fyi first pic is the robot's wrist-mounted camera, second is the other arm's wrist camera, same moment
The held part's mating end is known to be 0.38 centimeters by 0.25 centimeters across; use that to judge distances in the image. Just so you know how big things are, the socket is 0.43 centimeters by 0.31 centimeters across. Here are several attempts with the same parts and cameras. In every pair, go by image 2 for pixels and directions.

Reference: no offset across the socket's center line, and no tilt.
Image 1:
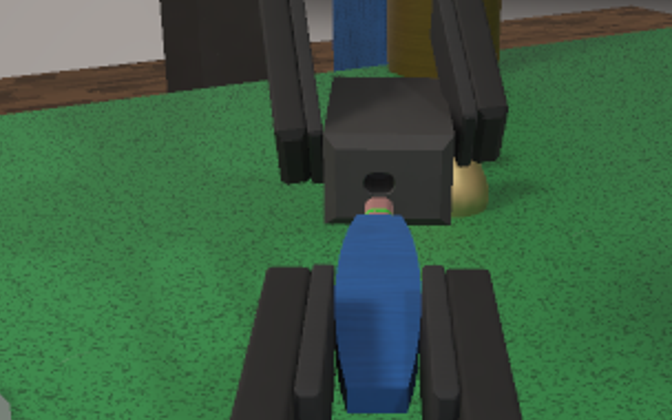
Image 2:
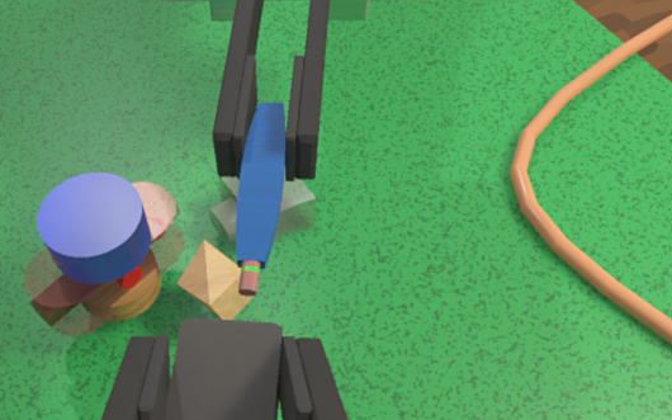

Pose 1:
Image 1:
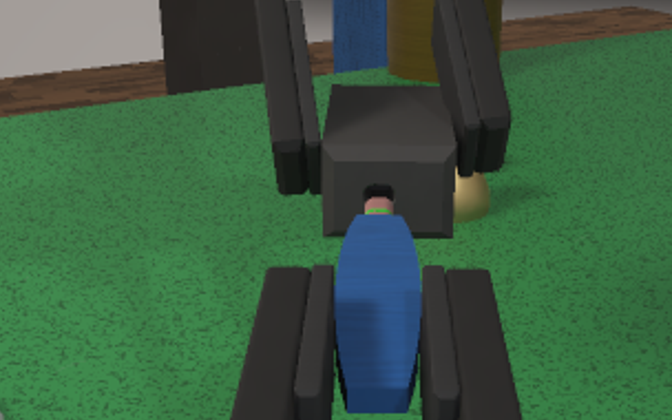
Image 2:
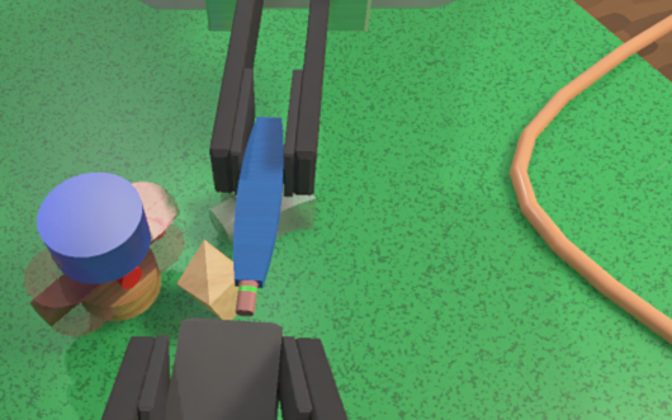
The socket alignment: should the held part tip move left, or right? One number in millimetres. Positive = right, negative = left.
0

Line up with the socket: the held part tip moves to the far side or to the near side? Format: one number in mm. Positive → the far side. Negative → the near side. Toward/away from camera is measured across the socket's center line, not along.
0

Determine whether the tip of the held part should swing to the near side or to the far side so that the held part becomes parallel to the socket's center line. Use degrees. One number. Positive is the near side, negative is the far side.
0
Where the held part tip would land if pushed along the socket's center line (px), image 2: [241, 333]

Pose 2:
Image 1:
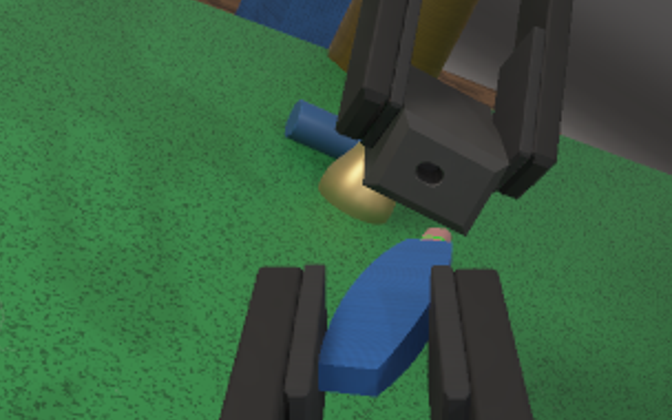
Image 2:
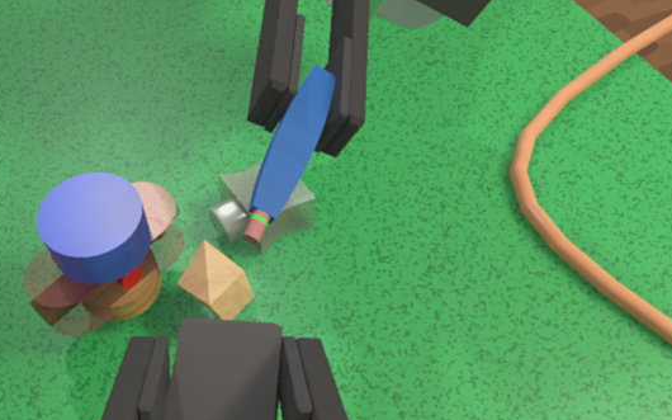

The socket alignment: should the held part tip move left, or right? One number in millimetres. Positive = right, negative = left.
1

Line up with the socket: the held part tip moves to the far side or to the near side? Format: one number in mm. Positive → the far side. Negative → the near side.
-1

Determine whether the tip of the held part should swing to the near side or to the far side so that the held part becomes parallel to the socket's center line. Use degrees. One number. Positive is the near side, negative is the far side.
2
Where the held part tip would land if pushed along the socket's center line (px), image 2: [238, 336]

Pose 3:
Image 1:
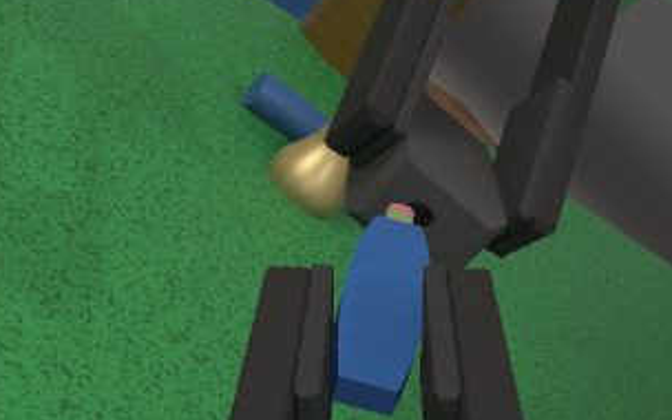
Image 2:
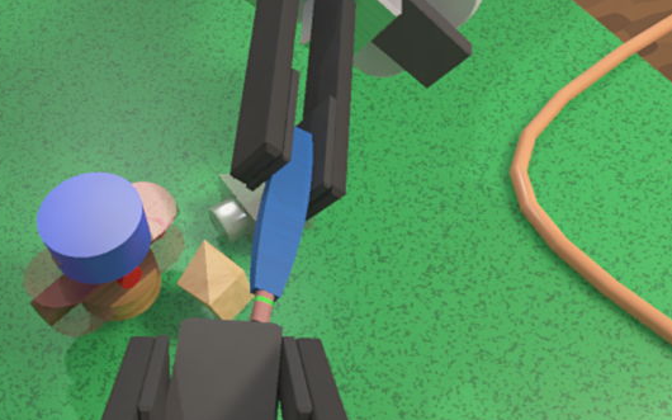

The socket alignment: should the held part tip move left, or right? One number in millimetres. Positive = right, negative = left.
-3

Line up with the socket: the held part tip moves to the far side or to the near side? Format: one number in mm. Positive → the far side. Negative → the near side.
0

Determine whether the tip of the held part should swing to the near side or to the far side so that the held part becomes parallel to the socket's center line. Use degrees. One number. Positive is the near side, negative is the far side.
0
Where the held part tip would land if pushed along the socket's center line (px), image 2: [257, 336]

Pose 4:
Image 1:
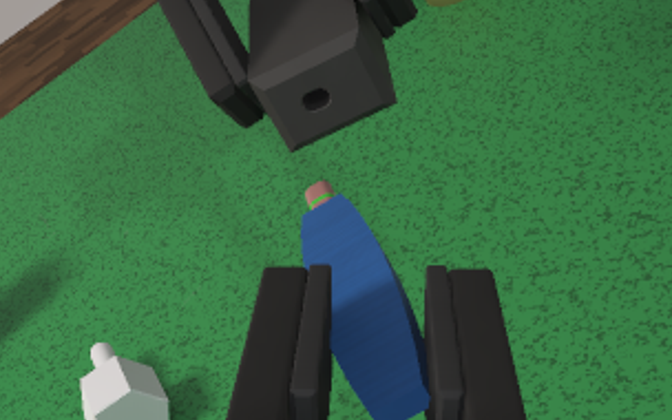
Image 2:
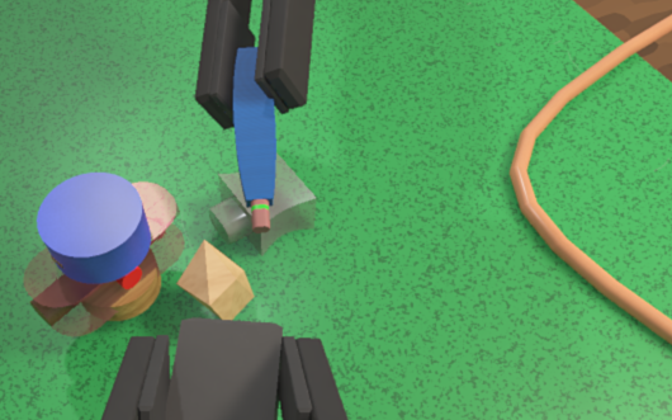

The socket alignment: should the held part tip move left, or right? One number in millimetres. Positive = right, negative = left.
-1

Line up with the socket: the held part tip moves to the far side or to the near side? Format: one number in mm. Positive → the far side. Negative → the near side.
0

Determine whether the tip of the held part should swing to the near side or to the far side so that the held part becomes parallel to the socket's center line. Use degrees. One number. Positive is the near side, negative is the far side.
3
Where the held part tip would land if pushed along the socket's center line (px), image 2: [248, 335]
